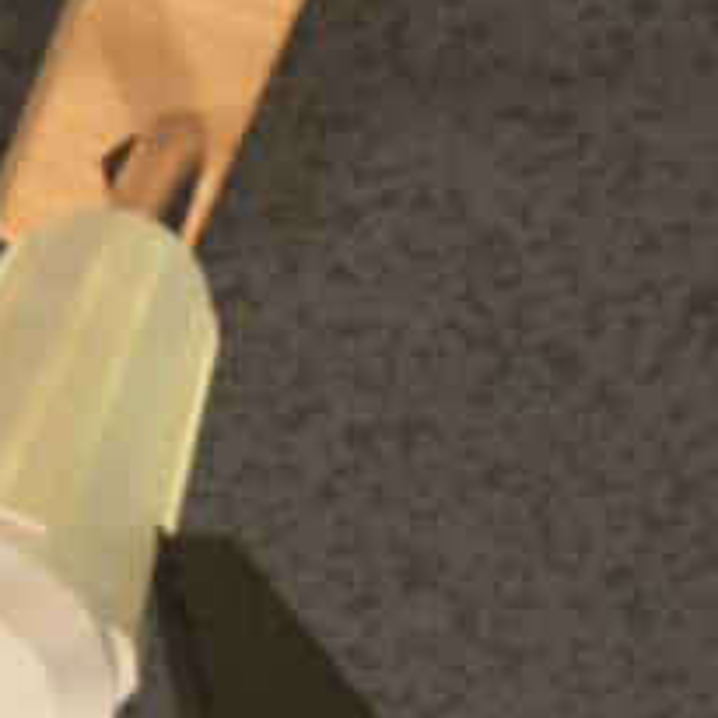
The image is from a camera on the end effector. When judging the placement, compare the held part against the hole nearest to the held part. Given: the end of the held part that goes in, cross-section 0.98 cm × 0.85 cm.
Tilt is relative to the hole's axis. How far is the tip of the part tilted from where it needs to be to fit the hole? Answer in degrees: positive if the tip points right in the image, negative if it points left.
+9°
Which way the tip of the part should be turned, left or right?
It should be turned to the left.
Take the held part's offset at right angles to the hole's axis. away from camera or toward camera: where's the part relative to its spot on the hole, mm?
toward camera, 3 mm
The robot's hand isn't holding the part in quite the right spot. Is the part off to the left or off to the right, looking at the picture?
It's off to the right.
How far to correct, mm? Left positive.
6 mm
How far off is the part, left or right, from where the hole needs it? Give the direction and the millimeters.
6 mm right
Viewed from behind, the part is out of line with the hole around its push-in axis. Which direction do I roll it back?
Clockwise
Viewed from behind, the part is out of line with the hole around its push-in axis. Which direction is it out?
Counterclockwise
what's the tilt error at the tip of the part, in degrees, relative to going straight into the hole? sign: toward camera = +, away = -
-5°
